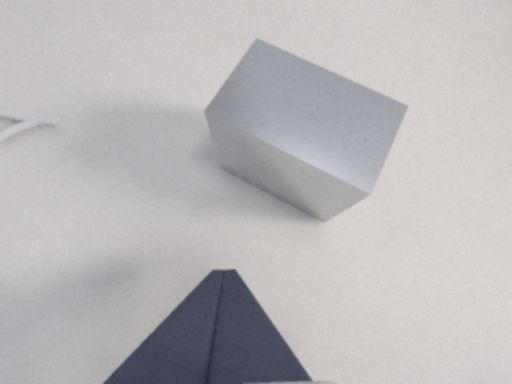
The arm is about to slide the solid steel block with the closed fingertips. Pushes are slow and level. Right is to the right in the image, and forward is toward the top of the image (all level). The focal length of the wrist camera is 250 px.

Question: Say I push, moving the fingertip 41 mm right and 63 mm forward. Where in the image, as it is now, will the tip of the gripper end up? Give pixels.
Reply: [314, 135]

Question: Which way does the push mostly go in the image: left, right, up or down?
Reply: up

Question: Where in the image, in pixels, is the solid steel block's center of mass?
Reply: [295, 143]

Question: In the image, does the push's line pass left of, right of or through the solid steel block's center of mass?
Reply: Right of it

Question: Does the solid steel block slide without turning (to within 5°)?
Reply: No

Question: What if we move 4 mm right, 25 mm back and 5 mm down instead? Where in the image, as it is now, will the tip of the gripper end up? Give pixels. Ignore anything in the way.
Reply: [232, 337]
